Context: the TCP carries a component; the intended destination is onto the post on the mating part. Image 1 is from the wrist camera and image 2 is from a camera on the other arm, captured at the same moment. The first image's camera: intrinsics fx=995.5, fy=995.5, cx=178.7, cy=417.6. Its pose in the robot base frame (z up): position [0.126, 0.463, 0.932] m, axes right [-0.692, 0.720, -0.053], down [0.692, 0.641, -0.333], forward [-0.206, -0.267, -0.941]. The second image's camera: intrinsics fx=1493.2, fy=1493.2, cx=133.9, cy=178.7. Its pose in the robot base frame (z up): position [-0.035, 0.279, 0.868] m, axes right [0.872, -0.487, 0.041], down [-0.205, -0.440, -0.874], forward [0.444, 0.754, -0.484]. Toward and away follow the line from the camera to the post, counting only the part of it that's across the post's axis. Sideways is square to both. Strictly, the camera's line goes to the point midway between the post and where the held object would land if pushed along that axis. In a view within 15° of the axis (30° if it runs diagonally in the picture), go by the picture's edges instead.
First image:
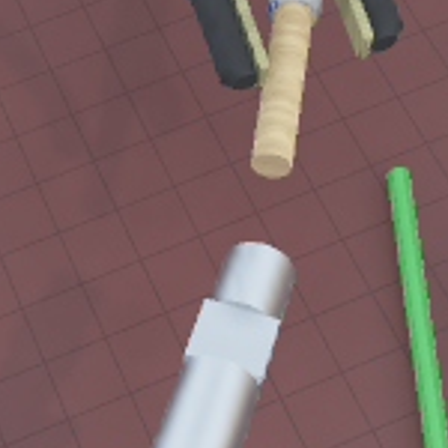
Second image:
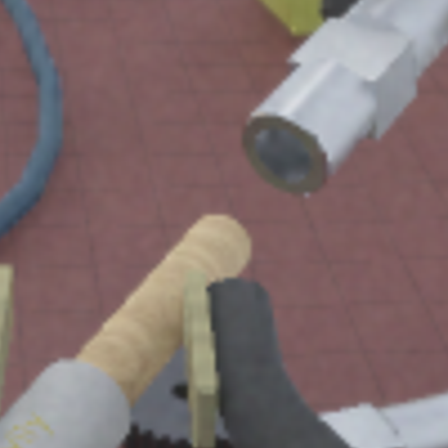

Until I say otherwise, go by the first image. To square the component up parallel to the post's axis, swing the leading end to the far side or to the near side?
near side
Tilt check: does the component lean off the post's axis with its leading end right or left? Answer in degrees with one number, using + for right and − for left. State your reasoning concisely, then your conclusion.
Leading end at (260, 267)
30 mm back along its center line: (209, 410)
If it were straight, that would be at (236, 433)
The difference has a component of 29.0 px left
At about 6.38 px/mm, that's 29.0 / 6.38 = 4.5 mm
Its rear end leans asin(4.5 / 30) = 9° that way, so its leading end points right
So: 9
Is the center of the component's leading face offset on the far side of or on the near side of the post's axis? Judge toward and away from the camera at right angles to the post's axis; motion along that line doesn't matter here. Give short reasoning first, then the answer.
The first image: leading end at (260, 267), post at (271, 165)
The second image: leading end at (283, 154), post at (221, 243)
Let g be the gap along the axis, d the offset away from the first image's camera, and s the offset to the right in the first image
s ≈ 0.6 mm
In the first image it looks 16.7 mm out along the axis: 0.83 g + 0.56 d = 16.7
In the second image it looks 13.3 mm out along the axis: 0.6 g - 0.67 d - 0.43 s = 13.3
Solving: g = 21.1 mm, d = -1.4 mm
So: near side
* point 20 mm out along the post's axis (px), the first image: (256, 265)
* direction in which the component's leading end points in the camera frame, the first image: [0.30, -0.81, 0.50]
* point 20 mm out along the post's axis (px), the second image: (284, 169)
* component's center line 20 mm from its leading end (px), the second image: (358, 72)
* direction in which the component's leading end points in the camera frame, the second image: [-0.56, 0.56, -0.62]
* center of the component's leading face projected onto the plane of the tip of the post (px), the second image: (217, 230)
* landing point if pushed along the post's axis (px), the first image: (275, 161)
